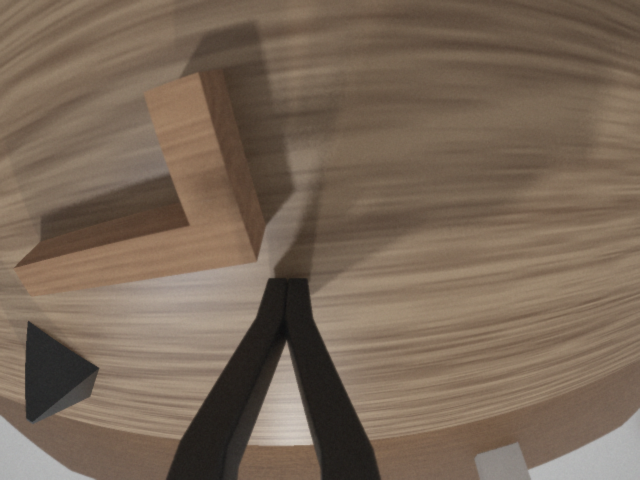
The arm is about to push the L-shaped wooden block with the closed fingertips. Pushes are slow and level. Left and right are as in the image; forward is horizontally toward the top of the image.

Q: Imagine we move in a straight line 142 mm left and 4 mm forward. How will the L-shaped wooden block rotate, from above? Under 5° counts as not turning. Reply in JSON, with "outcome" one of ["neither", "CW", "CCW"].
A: {"outcome": "neither"}

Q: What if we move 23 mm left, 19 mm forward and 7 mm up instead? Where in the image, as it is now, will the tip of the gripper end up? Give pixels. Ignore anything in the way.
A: (220, 264)

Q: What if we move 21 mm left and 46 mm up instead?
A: (211, 389)

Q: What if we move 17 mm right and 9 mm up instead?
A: (333, 308)

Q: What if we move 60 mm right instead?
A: (434, 288)

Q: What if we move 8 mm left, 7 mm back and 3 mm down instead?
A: (270, 300)
